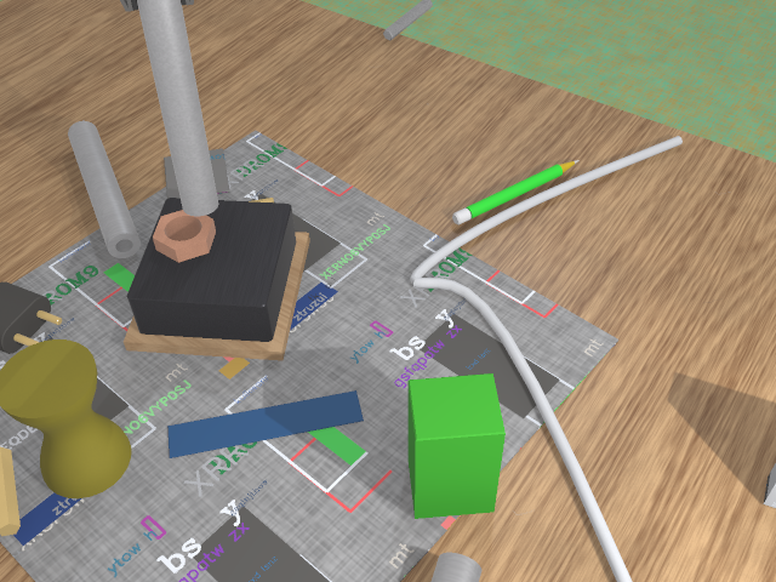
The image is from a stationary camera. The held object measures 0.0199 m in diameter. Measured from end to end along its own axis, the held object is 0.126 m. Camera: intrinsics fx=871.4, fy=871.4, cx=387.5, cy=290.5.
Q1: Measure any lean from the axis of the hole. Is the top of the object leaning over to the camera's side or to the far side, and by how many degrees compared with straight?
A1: To the far side, 6 degrees.
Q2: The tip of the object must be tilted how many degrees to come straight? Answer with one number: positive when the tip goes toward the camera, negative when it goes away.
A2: -6°
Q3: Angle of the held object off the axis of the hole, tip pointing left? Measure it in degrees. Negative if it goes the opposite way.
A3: 1
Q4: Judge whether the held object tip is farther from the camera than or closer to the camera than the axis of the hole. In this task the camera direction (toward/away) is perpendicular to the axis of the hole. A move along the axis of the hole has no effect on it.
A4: Farther
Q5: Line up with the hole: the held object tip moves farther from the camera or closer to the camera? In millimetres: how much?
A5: Closer, 4.8 mm
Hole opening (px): [183, 228]
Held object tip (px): [200, 205]
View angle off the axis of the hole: 49°
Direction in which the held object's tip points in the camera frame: [0.02, 0.75, 0.66]
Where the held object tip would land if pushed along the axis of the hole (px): [203, 217]
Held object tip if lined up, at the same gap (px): [179, 215]
